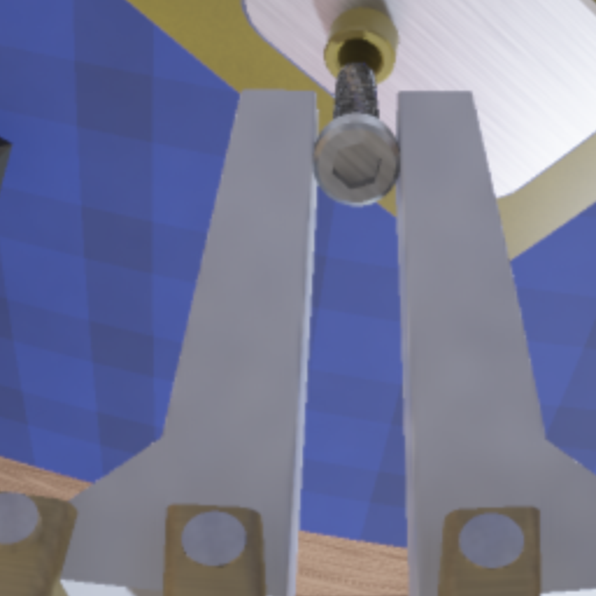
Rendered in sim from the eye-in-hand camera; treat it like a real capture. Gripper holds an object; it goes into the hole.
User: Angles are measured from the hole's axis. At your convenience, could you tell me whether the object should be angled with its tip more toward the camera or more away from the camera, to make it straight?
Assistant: Toward

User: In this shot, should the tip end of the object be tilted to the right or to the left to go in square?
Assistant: It should be tilted to the right.

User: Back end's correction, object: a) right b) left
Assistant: b

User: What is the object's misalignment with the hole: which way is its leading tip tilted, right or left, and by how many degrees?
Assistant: Left, 3 degrees

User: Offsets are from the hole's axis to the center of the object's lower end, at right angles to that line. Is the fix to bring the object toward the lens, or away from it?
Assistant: Toward the lens, 1.5 mm.

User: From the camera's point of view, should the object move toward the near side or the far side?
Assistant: Toward the near side.
